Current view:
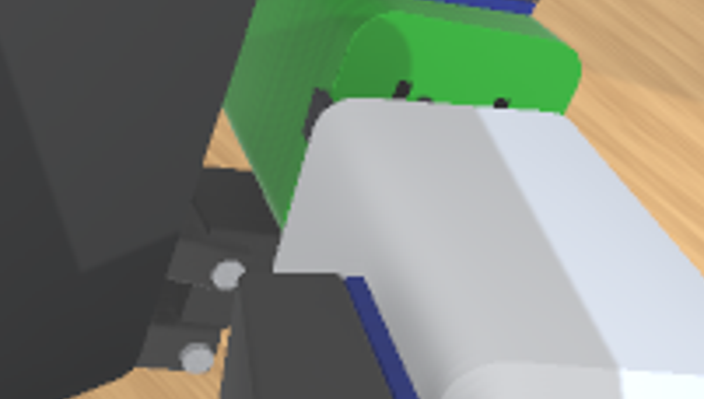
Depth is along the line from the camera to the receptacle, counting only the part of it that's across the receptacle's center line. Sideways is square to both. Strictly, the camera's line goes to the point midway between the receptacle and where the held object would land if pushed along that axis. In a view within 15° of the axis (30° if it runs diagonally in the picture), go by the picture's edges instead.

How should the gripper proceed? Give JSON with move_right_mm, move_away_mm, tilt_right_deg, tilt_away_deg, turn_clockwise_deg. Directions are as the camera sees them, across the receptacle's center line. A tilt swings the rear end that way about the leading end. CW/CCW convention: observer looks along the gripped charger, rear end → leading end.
{"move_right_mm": 7.3, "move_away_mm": 8.5, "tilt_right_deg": 4, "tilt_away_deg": -3, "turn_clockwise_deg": 6}

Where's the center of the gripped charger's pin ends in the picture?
(364, 113)

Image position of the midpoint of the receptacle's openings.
(444, 114)

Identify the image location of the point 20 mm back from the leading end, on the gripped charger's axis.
(419, 210)

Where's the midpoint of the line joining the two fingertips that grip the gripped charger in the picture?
(505, 360)

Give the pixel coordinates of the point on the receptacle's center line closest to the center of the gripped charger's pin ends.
(453, 123)

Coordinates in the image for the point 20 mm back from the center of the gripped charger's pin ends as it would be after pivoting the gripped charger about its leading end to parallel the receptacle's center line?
(427, 196)

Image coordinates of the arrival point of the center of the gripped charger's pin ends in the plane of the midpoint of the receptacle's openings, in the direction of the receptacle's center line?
(357, 103)
